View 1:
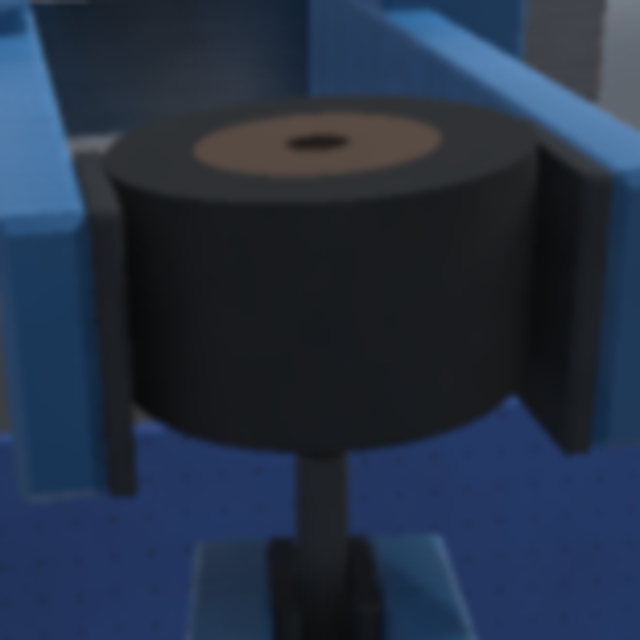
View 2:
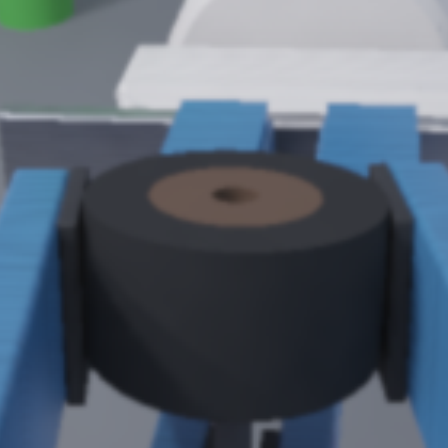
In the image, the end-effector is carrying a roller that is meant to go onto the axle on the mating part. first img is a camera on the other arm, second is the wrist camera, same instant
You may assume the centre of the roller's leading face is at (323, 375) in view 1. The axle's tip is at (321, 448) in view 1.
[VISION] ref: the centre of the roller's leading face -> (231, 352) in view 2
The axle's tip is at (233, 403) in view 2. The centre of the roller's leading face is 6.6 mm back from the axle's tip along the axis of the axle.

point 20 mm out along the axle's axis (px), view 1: (320, 215)
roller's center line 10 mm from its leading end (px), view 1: (320, 257)
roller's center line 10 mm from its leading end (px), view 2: (233, 271)
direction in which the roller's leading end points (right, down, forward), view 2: [0.00, 0.95, 0.31]
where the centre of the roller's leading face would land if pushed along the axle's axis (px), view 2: (231, 403)
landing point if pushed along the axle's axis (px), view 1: (323, 448)
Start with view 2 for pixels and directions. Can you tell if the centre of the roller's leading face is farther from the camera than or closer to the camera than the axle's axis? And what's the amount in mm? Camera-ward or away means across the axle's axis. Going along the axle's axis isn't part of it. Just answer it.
0.0 mm
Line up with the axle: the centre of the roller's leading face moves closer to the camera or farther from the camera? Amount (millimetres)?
0.0 mm
